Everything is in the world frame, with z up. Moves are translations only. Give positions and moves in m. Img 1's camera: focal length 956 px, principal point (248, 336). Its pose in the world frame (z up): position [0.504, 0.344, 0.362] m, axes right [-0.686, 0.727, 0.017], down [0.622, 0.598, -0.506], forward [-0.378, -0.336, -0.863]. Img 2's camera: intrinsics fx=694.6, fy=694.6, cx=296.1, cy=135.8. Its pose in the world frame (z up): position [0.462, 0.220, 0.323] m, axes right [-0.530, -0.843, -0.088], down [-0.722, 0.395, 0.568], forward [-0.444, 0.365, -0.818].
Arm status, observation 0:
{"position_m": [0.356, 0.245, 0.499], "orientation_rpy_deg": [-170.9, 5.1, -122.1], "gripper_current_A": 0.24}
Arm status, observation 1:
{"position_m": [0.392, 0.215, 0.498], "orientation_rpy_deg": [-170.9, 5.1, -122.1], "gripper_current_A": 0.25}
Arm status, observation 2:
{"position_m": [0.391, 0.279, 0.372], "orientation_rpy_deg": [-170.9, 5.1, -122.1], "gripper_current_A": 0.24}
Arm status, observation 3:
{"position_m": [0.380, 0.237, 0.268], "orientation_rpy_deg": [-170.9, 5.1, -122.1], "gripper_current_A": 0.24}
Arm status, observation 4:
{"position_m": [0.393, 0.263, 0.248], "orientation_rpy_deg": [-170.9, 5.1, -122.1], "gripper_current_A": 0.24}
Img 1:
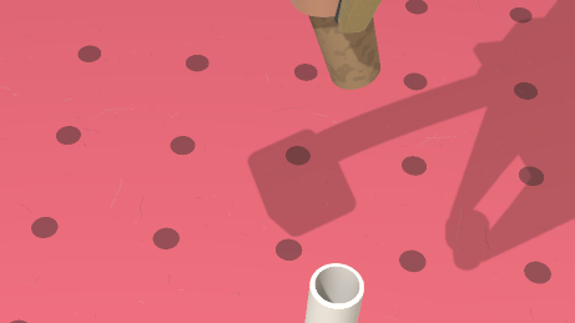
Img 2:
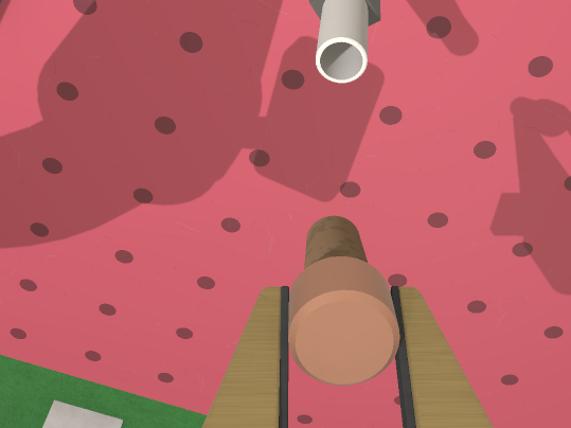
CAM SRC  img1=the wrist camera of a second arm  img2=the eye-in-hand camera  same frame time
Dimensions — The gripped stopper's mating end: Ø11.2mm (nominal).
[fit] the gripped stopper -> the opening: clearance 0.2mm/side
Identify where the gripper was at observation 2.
[0.391, 0.279, 0.372]

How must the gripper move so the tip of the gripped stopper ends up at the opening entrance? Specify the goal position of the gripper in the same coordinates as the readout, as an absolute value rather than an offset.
[0.390, 0.266, 0.174]
